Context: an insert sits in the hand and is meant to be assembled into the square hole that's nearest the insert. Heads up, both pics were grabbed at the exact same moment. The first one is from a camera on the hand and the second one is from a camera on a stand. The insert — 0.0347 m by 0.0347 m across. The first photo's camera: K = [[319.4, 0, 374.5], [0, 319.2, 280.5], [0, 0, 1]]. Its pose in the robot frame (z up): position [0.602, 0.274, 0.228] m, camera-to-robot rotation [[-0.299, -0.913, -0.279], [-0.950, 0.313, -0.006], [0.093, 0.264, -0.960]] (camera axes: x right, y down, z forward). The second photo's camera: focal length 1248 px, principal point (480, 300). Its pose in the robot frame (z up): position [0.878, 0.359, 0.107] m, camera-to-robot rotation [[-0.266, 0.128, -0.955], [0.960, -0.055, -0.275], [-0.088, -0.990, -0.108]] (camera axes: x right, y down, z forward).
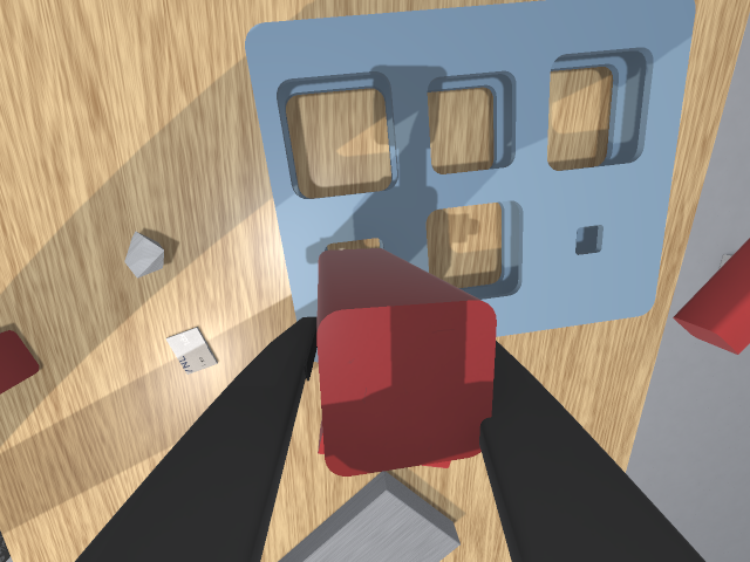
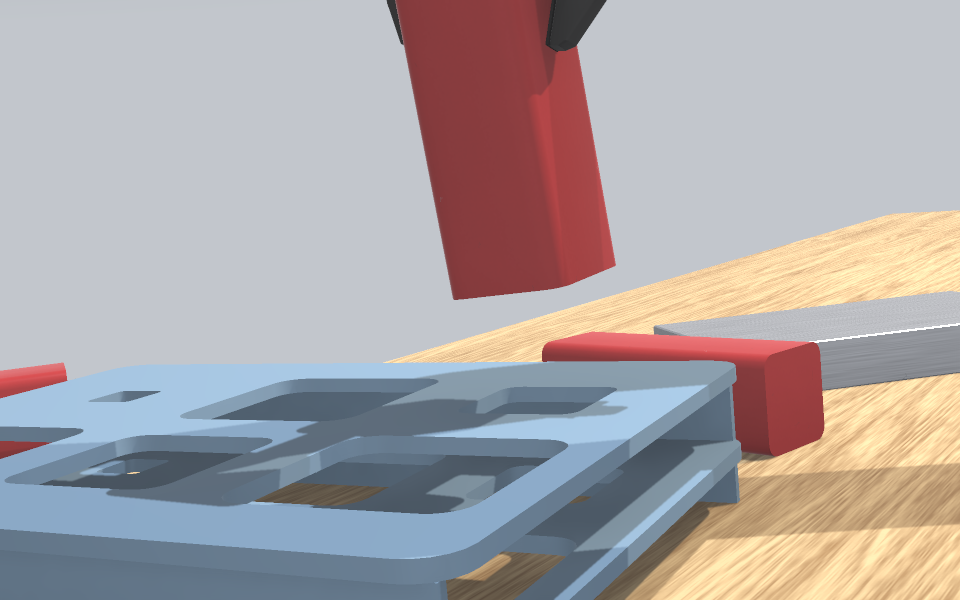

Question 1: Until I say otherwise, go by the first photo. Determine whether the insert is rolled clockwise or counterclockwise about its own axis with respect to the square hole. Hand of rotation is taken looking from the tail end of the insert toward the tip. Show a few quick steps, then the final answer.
Across its tip, its midline runs from (319, 285) to (388, 281)
Matched to the square hole, that would run from (320, 289) to (388, 278)
So it's rolled about 5° clockwise
=> Clockwise
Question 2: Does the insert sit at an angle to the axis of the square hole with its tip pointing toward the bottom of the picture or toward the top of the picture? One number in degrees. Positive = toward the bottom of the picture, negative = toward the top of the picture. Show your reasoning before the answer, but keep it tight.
Tip at (355, 283)
50 mm back along its center line: (370, 313)
If it were straight, that would be at (359, 322)
The difference has a component of 8.8 px toward the top of the picture
At about 2.67 px/mm, that's 8.8 / 2.67 = 3.3 mm
Its tail end leans asin(3.3 / 50) = 4° that way, so its tip points toward the bottom of the picture
=> 4
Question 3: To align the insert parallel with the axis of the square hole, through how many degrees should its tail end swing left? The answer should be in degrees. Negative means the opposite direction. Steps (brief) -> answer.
Tip at (355, 283)
50 mm back along its center line: (370, 313)
If it were straight, that would be at (359, 322)
The difference has a component of 10.9 px right
At about 2.86 px/mm, that's 10.9 / 2.86 = 3.8 mm
Its tail end leans asin(3.8 / 50) = 4° that way, so its tip points left
=> 4
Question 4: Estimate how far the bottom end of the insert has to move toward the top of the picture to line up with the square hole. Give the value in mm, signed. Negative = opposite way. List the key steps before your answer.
Tip at (355, 283), square hole at (357, 269)
Gap along the axis ≈ 31.8 mm
Pushed straight in, it lands at (353, 269)
Its miss has a component of 0.5 px toward the top of the picture
Scale that way ≈ 1.63 px/mm
Offset = 0.5 / 1.63 = 0.3 mm
=> -0.3
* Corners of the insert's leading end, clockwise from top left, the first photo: (317, 250), (388, 247), (389, 314), (321, 319)
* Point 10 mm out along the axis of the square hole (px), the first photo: (357, 273)
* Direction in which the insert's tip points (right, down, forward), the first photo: [-0.17, -0.20, 0.97]
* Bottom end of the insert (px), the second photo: (535, 281)
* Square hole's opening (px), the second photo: (538, 399)
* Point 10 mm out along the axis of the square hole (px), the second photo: (535, 362)
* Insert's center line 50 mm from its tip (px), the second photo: (500, 93)
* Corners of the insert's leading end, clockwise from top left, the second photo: (445, 301), (512, 276), (622, 263), (562, 288)
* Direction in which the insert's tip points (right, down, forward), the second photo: [0.19, 0.98, 0.12]
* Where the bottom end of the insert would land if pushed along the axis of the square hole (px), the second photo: (545, 400)
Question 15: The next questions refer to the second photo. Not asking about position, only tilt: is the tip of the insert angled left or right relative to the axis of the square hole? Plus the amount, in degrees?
Right, 6°
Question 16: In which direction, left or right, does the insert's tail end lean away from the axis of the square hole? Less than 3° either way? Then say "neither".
Left
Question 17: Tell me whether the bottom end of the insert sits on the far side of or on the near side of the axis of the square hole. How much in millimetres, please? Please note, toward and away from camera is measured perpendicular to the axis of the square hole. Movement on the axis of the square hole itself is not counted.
Near side, 1.4 mm
